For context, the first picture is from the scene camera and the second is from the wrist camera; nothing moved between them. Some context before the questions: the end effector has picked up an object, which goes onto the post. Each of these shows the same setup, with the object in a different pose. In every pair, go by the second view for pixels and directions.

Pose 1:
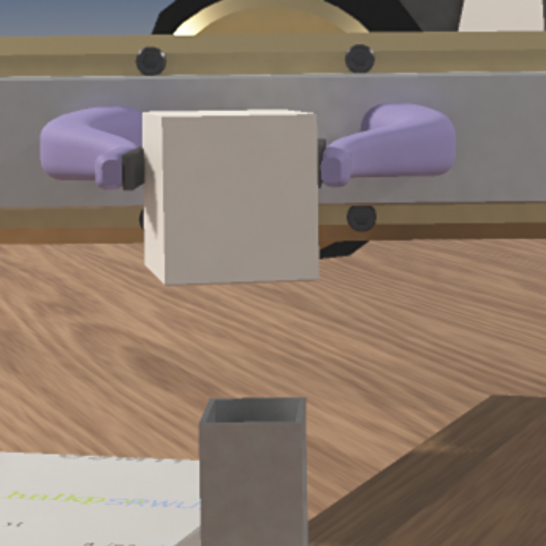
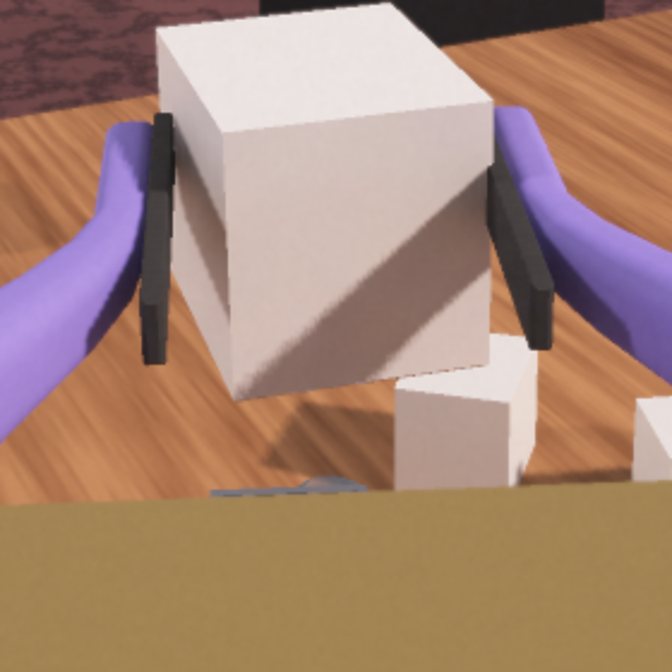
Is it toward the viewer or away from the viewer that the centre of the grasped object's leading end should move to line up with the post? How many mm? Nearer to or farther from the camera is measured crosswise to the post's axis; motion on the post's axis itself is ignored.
Toward, 3.5 mm

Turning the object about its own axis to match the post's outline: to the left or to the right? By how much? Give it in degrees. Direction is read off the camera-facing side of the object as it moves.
Left, 12.3 degrees

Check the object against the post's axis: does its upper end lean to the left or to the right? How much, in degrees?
0.0 degrees

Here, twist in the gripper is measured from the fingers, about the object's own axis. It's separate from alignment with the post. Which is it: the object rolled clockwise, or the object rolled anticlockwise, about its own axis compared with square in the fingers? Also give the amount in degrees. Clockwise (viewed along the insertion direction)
Anticlockwise, 12.3 degrees

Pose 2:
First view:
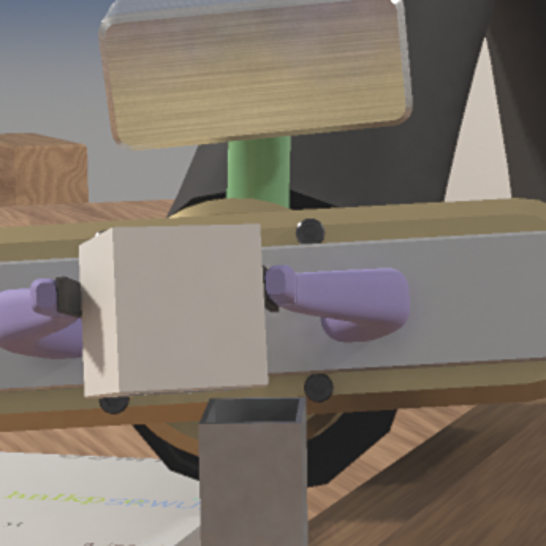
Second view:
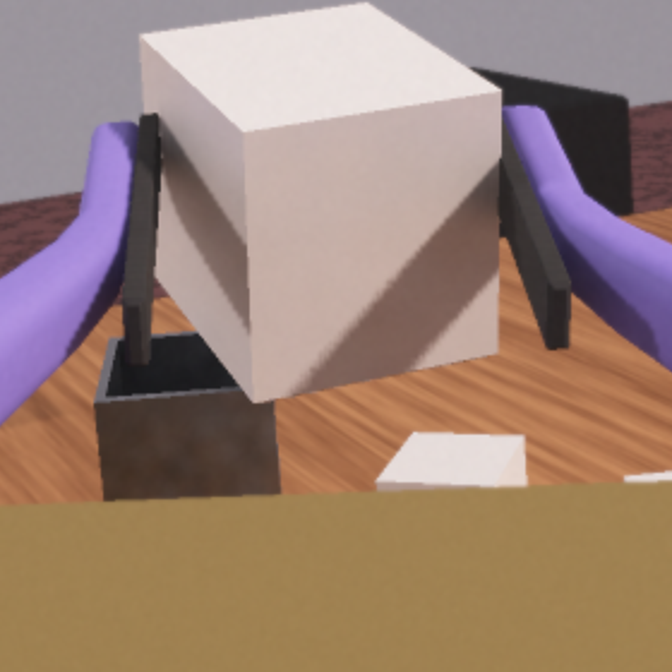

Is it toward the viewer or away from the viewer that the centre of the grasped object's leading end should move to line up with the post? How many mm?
Toward, 0.6 mm

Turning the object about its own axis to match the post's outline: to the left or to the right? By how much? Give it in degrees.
Left, 18.9 degrees

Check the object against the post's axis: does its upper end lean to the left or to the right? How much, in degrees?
Right, 2.5 degrees

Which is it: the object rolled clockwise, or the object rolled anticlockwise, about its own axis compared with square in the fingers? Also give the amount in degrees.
Anticlockwise, 18.9 degrees

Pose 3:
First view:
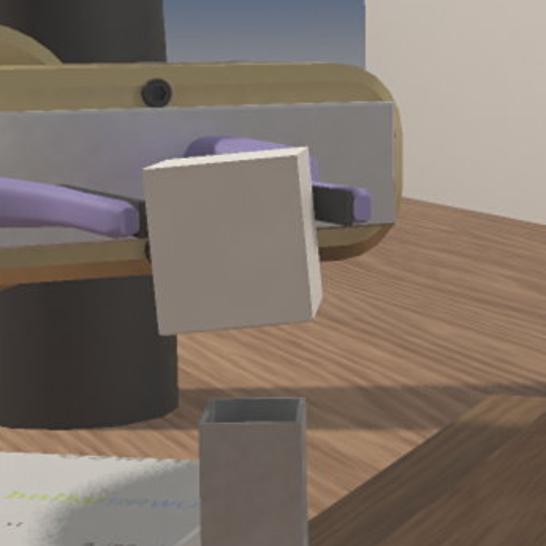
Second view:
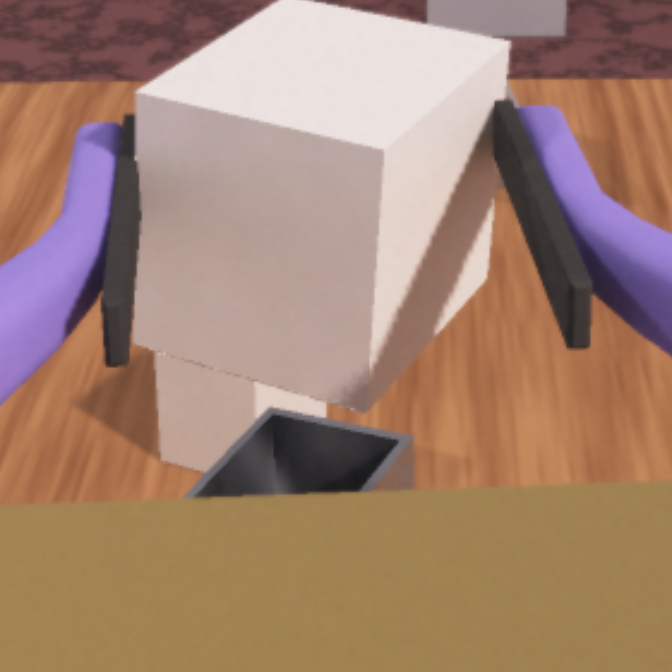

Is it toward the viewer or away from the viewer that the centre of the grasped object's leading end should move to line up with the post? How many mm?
Toward, 2.2 mm

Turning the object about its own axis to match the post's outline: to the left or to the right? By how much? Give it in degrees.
Right, 1.4 degrees

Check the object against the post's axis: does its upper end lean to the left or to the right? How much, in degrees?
Right, 3.9 degrees

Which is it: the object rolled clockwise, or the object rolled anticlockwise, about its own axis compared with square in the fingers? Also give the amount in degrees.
Clockwise, 28.7 degrees

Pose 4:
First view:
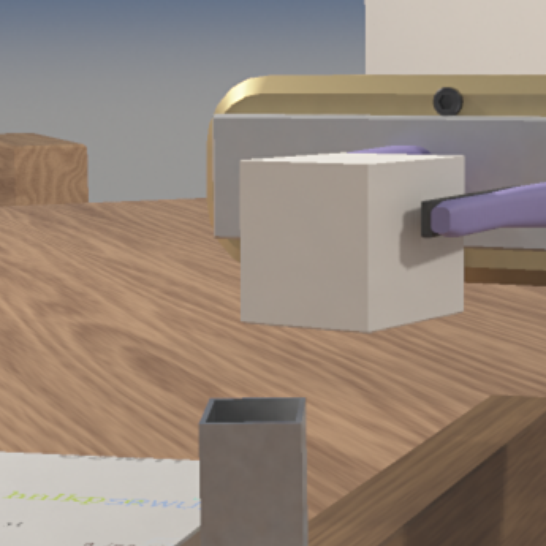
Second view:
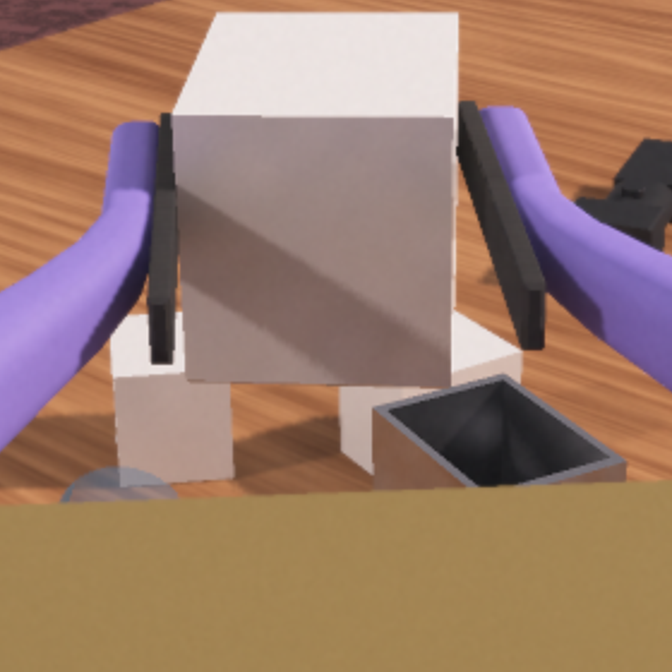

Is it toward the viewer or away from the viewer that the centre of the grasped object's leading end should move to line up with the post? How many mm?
Away, 4.1 mm

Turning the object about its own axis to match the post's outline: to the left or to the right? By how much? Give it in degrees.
Right, 32.3 degrees

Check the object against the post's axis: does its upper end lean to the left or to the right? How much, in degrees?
Right, 0.1 degrees

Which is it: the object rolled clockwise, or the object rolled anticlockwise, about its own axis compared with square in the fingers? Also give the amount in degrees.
Clockwise, 7.7 degrees

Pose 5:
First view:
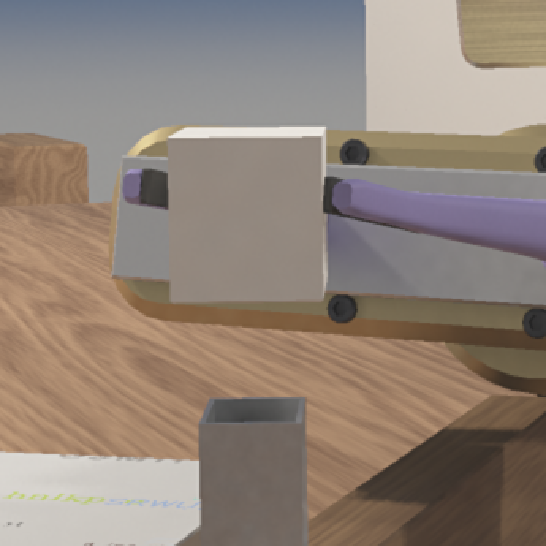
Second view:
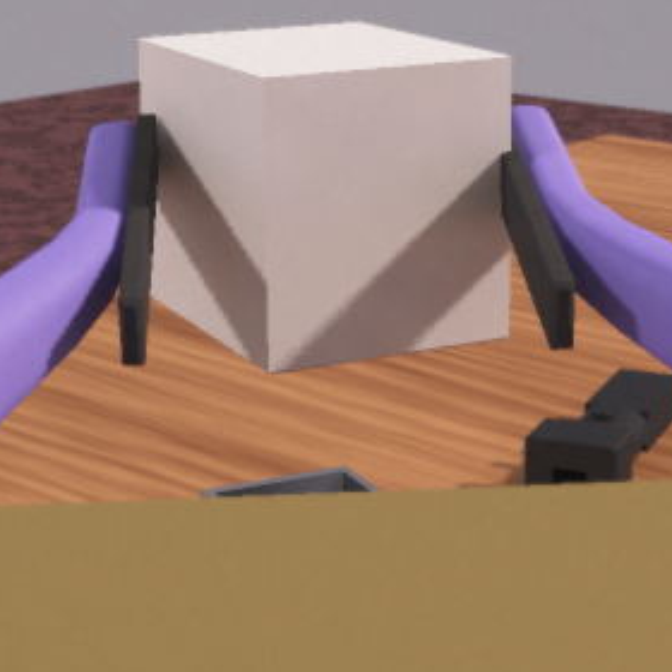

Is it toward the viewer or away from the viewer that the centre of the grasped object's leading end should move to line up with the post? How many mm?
0.0 mm

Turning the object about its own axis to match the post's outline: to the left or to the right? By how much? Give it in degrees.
0.0 degrees

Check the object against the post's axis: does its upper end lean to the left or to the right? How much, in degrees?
Left, 0.2 degrees

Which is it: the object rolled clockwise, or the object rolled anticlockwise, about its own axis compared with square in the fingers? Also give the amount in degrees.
Anticlockwise, 23.0 degrees
